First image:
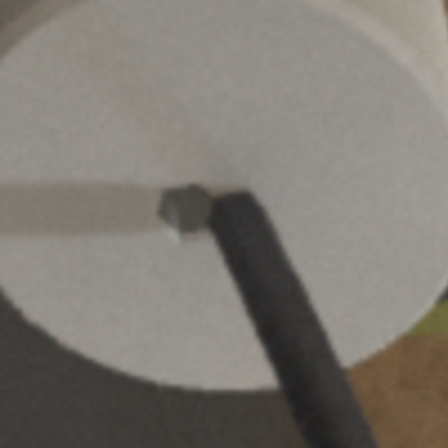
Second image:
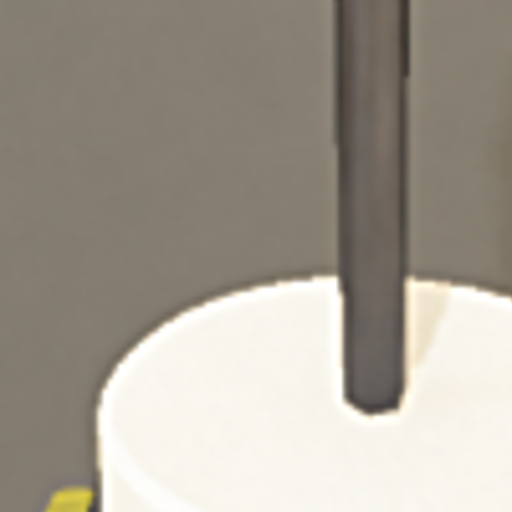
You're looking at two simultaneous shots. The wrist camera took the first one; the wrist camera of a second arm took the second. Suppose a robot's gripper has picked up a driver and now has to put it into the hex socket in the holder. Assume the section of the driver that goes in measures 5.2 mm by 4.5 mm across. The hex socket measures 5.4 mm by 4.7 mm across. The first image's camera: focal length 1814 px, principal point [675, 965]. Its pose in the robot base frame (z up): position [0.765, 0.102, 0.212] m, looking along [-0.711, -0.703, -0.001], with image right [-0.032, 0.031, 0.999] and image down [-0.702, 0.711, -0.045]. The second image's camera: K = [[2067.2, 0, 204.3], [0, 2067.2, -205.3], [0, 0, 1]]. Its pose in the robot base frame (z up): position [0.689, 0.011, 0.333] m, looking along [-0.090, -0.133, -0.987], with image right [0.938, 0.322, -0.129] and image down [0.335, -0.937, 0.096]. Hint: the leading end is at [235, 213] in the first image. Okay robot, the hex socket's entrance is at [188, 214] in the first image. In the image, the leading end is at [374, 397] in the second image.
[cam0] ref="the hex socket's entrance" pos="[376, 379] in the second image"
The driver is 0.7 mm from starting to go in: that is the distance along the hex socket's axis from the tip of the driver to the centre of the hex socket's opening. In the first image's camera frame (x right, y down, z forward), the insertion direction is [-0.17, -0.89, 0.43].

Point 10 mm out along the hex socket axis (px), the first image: [195, 301]
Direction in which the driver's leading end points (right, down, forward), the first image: [-0.40, -0.82, 0.41]
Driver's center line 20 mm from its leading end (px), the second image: [372, 188]
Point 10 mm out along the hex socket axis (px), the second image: [376, 263]
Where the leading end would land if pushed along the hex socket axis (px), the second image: [374, 405]
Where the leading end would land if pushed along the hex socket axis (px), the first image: [234, 207]

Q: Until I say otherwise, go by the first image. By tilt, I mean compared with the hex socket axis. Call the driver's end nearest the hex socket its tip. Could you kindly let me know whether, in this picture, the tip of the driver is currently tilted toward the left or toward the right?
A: The tip is tilted toward the left.

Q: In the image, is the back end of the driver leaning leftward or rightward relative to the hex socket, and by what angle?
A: Rightward, 13.4°

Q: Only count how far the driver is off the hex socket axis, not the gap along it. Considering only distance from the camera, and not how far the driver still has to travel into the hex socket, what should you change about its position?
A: Move it farther from the camera

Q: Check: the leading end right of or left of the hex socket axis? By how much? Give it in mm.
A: 3.8 mm right

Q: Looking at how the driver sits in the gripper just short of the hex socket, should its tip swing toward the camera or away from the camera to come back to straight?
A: Its tip should swing 2.6° toward the camera.

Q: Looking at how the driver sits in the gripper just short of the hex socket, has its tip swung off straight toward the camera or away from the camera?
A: Its tip has swung 2.6° away from the camera.
